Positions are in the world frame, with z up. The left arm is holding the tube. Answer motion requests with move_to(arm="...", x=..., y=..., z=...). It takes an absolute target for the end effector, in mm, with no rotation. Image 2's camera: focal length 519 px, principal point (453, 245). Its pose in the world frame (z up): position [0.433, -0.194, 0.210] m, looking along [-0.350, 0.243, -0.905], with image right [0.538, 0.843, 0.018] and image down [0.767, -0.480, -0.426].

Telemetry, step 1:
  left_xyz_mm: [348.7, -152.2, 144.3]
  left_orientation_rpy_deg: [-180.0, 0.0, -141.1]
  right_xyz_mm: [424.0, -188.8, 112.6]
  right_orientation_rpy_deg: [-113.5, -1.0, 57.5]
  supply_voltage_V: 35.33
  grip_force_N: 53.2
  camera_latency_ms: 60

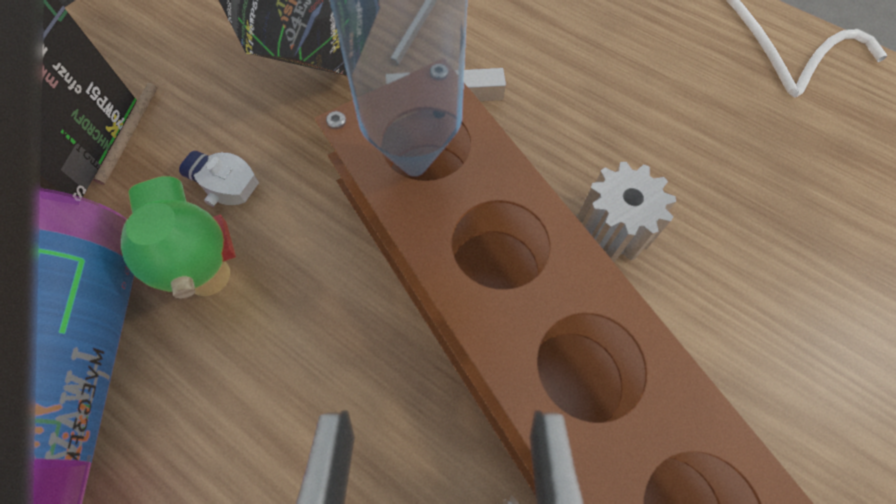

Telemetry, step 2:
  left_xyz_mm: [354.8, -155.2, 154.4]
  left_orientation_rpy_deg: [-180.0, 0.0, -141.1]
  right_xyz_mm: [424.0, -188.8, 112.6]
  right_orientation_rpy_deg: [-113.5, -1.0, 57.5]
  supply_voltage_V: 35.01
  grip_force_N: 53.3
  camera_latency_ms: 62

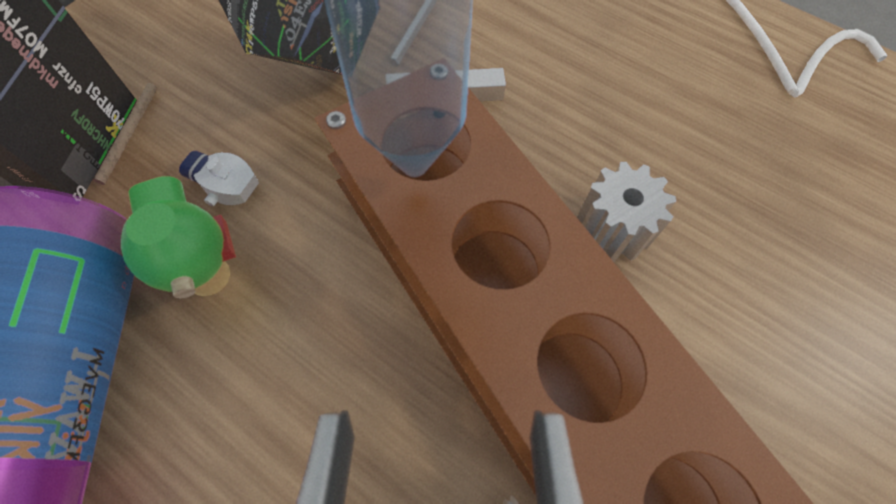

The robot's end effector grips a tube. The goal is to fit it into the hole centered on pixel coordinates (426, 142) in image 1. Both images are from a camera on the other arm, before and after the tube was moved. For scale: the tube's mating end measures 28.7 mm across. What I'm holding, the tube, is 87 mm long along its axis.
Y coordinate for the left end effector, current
-155.2
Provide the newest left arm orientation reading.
[-180.0, 0.0, -141.1]
